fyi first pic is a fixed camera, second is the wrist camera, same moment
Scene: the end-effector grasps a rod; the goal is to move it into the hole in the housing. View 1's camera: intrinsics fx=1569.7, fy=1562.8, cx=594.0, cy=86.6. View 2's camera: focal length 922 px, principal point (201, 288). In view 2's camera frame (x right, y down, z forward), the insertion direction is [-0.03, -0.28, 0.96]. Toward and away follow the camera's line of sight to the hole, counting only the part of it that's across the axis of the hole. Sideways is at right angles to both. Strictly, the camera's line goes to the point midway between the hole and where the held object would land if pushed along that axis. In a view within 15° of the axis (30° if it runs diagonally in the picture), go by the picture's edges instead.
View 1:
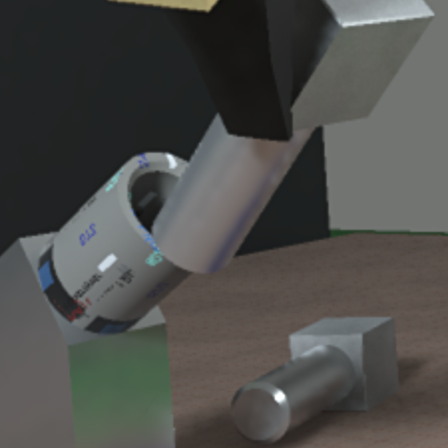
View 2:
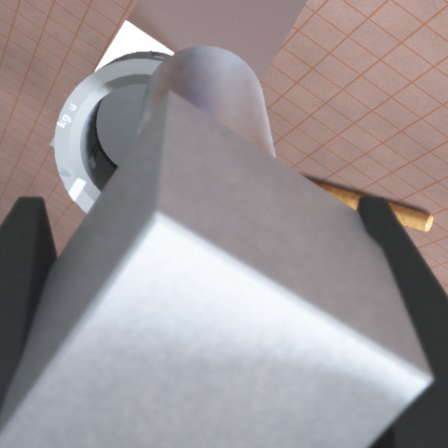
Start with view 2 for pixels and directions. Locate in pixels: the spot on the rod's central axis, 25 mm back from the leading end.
(203, 149)

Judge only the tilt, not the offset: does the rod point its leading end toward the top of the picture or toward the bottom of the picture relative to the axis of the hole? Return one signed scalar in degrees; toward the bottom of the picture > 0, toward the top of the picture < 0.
-12

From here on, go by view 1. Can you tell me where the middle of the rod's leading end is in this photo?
(190, 245)

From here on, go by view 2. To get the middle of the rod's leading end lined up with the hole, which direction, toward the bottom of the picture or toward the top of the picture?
down

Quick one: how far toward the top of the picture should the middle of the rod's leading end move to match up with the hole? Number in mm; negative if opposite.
-9

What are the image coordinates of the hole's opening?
(142, 148)

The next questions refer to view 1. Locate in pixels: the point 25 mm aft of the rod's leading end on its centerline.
(229, 181)

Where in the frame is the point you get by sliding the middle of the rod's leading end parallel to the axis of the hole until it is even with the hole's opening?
(182, 252)

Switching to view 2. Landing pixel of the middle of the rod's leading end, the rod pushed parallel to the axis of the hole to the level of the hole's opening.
(203, 101)

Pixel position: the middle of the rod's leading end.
(203, 102)

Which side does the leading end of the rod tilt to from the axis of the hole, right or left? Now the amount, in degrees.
1° right

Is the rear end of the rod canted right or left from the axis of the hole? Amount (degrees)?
1° left

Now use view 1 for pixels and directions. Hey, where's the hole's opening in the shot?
(174, 205)
